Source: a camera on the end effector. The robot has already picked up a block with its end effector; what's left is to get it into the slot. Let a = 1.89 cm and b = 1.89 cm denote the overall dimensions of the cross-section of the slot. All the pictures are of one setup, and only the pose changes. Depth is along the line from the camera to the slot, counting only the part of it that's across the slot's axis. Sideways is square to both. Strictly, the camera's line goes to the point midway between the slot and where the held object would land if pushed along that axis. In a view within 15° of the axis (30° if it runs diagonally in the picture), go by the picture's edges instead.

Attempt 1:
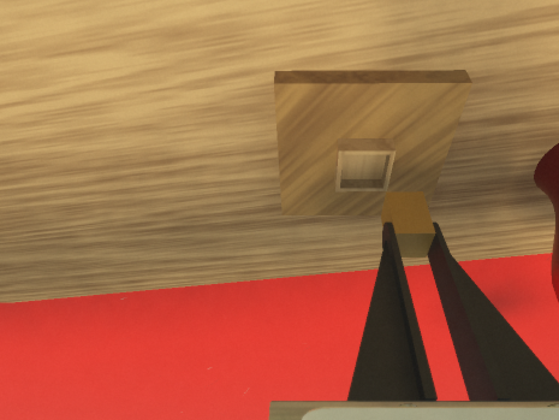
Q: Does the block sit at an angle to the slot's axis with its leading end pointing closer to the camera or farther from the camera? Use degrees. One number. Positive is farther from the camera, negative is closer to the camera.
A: 1
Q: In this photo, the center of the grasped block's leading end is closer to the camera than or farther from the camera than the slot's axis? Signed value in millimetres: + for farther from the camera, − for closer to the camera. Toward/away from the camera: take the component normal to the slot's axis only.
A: 11.6
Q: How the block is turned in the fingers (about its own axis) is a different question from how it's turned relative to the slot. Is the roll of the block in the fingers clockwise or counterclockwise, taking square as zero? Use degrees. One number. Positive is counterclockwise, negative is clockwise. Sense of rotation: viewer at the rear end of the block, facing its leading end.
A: 0
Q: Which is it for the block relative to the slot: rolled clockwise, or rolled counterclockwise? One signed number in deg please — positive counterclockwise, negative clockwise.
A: 0
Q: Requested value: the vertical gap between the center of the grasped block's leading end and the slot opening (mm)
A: 11.1 mm

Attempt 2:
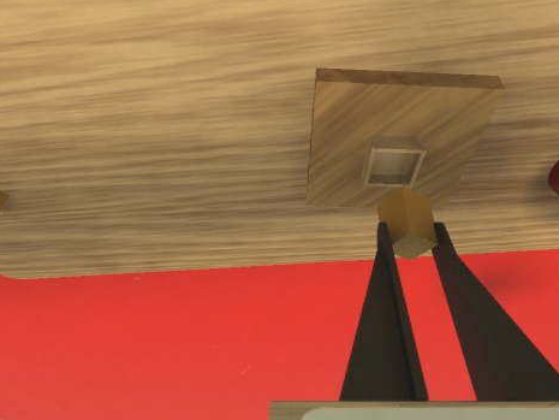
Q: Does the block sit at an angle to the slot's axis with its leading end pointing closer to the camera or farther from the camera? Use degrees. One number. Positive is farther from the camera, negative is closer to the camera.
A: -3
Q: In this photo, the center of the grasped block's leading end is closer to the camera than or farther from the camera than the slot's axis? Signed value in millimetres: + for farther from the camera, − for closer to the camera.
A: 2.0
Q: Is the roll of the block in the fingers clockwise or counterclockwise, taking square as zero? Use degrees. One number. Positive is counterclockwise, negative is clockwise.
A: -32
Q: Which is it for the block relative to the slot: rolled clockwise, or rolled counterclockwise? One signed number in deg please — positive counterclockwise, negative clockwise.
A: -29
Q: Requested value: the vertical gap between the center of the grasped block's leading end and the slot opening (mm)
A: 17.5 mm

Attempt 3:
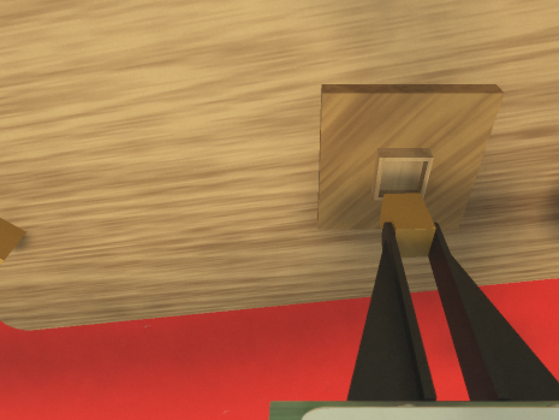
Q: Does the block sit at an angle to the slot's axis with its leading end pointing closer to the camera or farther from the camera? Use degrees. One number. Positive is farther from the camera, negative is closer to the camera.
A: -1
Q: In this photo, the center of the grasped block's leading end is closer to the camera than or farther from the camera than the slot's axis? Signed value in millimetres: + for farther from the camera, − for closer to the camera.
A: 2.5
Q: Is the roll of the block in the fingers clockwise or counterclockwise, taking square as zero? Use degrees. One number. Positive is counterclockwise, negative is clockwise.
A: 0
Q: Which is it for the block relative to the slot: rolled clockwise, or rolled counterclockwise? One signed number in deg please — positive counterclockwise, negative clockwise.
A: 0
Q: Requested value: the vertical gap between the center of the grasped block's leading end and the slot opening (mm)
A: 14.3 mm

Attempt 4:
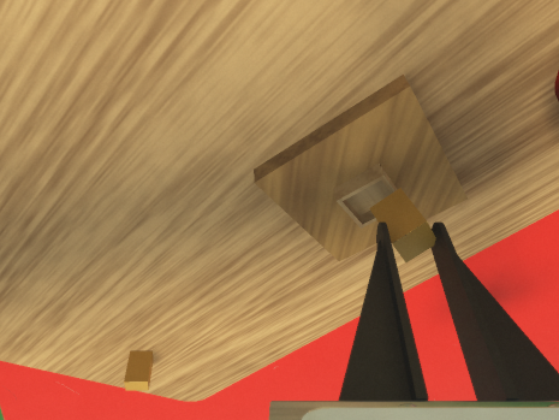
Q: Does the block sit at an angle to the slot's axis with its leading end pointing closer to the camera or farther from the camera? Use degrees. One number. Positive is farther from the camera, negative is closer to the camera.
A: 2
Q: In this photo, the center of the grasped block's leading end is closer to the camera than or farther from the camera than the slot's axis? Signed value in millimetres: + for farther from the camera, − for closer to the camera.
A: -1.3
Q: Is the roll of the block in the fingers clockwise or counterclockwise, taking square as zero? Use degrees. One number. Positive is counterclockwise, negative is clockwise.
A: 32
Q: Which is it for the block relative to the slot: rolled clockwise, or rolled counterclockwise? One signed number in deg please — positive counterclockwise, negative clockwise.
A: -3
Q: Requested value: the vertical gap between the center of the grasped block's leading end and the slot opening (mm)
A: 7.7 mm
